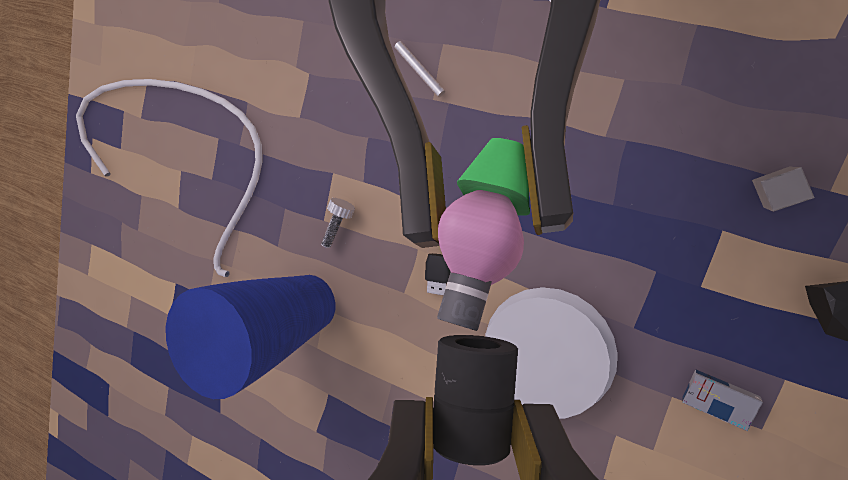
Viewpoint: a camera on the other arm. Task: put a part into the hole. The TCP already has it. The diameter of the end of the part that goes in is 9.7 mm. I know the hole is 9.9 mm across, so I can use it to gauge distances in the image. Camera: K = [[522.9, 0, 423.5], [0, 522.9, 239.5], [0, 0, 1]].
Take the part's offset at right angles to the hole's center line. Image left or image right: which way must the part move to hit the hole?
Image right
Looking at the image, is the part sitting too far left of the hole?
Yes
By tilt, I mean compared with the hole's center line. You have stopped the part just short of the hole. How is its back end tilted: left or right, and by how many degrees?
Right, 12°
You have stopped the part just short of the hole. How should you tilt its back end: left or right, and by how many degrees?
Left, 12°
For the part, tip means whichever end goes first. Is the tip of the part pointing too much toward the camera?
Yes
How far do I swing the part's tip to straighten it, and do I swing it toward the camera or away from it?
11°, away from the camera
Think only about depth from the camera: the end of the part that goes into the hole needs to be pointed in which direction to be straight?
Away from the camera
